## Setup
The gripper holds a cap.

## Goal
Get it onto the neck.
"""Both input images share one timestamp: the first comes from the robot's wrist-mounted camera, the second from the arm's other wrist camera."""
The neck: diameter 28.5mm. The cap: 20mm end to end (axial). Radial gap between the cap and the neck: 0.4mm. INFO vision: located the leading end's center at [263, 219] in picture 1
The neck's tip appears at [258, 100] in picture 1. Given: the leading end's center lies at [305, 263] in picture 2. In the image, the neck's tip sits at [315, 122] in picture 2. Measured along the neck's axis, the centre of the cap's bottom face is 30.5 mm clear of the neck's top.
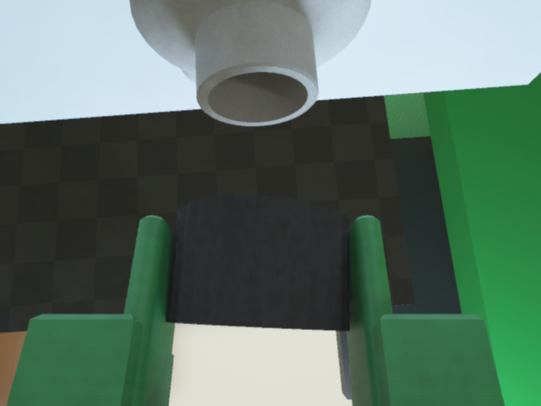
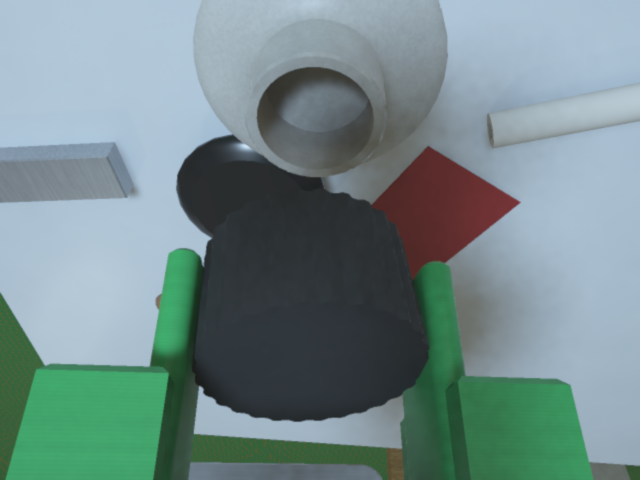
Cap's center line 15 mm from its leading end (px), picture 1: [259, 297]

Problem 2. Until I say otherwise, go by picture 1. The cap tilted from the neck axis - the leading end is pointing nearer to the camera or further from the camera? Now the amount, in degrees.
0 degrees
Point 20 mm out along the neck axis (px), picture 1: [263, 181]
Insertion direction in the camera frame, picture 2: [0.04, -0.72, 0.69]
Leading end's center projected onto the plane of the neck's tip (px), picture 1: [254, 81]
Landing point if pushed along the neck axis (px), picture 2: [313, 155]

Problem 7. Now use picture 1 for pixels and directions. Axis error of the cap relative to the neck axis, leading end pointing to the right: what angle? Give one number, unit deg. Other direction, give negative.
+6

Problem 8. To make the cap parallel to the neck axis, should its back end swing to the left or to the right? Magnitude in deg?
Right, 6 degrees
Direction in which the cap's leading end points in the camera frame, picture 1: [0.05, -0.96, 0.26]
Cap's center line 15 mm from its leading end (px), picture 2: [310, 340]
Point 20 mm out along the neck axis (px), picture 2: [309, 186]

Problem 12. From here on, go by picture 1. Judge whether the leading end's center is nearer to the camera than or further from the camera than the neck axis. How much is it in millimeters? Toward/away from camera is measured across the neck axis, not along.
Nearer, 8.1 mm

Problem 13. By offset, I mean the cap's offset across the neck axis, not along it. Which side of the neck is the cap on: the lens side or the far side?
the lens side

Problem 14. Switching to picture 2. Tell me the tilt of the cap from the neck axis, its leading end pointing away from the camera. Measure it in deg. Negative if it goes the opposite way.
-1
